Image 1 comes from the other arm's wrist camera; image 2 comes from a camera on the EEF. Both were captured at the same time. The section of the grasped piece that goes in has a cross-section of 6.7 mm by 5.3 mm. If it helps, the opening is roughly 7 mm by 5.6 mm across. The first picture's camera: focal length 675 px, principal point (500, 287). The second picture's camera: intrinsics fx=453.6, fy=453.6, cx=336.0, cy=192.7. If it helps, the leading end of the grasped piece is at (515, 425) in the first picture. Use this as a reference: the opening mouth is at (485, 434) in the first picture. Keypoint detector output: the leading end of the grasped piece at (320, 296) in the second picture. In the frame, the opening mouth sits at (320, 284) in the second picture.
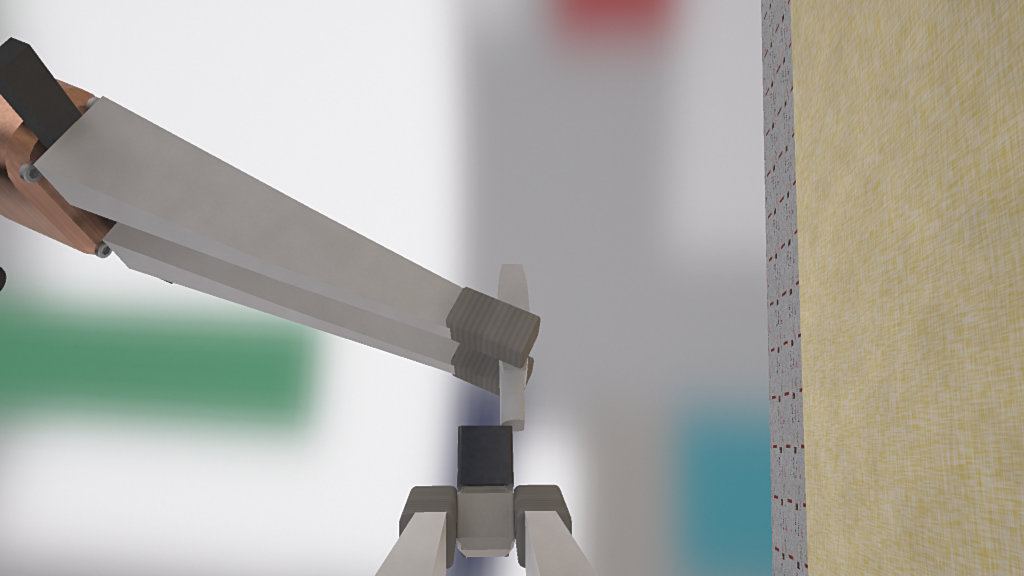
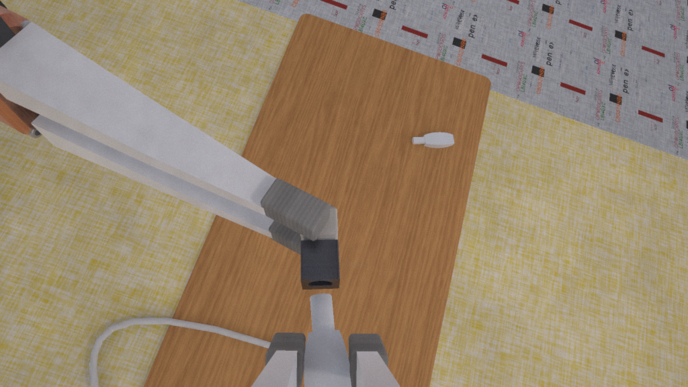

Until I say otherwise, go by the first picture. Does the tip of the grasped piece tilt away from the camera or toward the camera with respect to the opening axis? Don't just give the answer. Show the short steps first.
Tip at (515, 425)
30 mm back along its center line: (512, 308)
If it were straight, that would be at (512, 304)
The difference has a component of 3.6 px away from the camera
At about 2.07 px/mm, that's 3.6 / 2.07 = 1.7 mm
Its rear end leans asin(1.7 / 30) = 3° that way, so its tip points toward the camera
Final answer: Toward
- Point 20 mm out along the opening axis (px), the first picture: (485, 350)
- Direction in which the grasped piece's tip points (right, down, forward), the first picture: [0.01, 0.82, -0.57]
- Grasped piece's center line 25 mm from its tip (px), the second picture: (327, 383)
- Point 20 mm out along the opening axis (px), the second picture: (322, 354)
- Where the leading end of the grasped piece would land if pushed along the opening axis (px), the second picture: (320, 289)
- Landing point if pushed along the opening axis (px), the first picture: (516, 434)

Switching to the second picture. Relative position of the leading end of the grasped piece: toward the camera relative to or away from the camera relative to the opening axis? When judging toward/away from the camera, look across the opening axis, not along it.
Away

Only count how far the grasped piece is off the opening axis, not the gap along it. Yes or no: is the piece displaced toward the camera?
No
